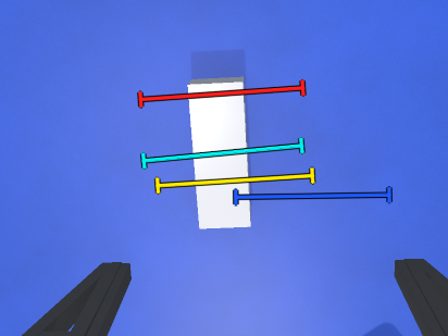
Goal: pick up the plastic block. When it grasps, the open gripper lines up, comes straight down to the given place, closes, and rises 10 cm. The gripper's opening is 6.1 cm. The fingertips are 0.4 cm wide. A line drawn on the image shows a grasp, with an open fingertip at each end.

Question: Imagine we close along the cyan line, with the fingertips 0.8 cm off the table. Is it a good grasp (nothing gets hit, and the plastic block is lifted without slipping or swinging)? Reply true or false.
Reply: true
